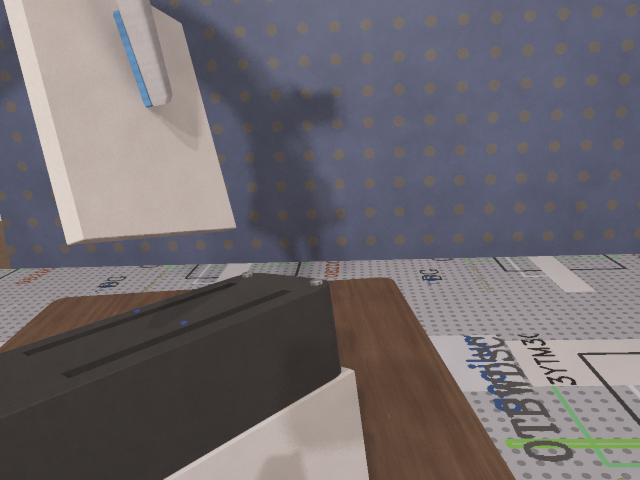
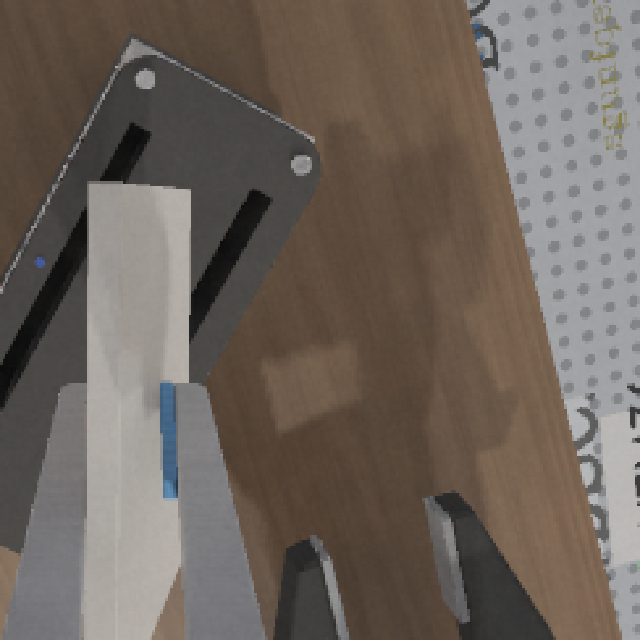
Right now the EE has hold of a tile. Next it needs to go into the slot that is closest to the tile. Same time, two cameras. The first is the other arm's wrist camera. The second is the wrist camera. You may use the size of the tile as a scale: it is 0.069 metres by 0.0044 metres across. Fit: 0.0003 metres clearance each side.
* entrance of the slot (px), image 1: x=194, y=326
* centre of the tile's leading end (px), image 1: x=171, y=234
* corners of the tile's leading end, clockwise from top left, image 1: x=67, y=245, x=84, y=239, x=236, y=227, x=224, y=231
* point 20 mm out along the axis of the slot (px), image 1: x=181, y=255
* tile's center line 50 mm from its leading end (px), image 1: x=123, y=55
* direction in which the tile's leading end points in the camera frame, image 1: [0.26, 0.96, -0.03]
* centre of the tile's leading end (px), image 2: x=177, y=371
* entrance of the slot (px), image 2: x=181, y=335
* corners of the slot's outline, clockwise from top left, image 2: x=251, y=187, x=273, y=198, x=114, y=476, x=94, y=466
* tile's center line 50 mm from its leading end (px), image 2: x=130, y=423
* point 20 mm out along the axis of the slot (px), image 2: x=186, y=362
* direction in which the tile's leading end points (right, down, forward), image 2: [0.17, -0.05, 0.98]
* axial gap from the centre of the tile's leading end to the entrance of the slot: 25.8 mm
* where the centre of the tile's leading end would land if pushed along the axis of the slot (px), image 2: x=171, y=335
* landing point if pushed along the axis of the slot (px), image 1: x=188, y=326

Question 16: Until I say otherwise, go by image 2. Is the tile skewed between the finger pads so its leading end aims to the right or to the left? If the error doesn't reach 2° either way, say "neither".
right

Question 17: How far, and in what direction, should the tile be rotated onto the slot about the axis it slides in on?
28 degrees clockwise

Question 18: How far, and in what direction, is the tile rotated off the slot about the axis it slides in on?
28 degrees counterclockwise

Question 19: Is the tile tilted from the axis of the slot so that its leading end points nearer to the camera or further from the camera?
further

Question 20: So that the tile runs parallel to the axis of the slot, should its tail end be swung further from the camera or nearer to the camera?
further
